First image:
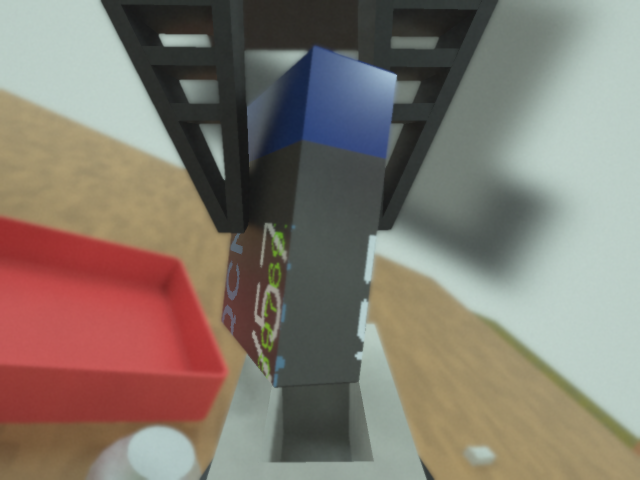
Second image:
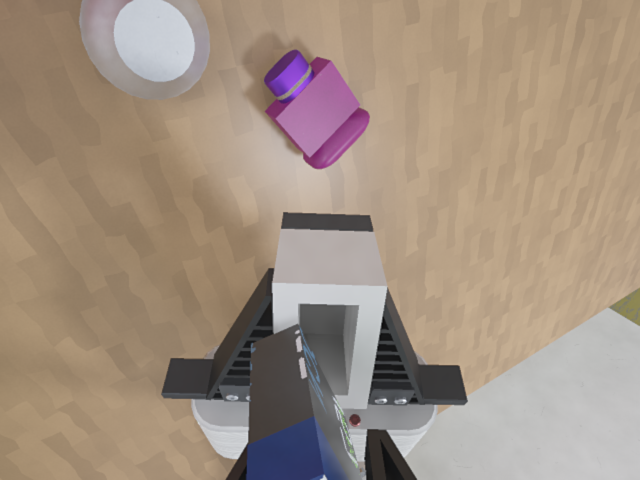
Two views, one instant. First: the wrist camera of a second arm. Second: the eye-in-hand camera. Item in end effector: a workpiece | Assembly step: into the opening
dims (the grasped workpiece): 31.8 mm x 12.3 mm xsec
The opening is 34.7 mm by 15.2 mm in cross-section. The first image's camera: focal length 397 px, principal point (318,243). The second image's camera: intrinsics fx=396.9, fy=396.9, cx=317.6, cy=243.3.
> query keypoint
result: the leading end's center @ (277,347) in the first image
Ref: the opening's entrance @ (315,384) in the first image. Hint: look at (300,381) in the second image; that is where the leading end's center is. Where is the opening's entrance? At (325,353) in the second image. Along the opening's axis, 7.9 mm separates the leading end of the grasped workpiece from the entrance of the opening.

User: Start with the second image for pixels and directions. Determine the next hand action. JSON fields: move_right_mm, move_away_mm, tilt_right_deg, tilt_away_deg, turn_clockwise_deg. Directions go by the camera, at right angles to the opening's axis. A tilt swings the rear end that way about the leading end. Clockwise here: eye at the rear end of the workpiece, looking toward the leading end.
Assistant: {"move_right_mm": 6.4, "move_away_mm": -1.4, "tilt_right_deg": -8, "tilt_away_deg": 13, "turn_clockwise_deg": 24}
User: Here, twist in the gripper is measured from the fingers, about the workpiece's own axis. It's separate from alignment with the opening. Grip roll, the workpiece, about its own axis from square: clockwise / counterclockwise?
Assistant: Counterclockwise
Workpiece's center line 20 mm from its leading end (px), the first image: (291,227)
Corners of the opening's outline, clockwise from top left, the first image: (280,336), (350,336), (373,461), (258,462)
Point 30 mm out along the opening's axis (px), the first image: (314,213)
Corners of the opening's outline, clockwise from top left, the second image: (297,303), (359,305), (347,395), (296,394)
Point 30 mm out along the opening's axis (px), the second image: (327,465)
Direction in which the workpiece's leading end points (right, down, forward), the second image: [-0.14, -0.33, 0.93]
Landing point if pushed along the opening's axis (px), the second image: (301,357)
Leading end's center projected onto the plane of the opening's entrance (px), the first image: (278,390)
